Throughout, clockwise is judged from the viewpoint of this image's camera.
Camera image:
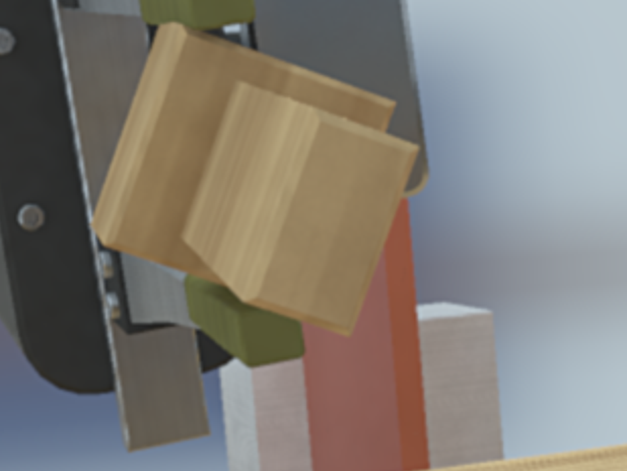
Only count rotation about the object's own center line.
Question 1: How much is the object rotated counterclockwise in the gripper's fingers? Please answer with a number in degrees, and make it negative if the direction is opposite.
-28.5
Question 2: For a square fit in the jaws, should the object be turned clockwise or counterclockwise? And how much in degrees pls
counterclockwise, 28.5 degrees
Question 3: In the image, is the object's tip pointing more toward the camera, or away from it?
toward
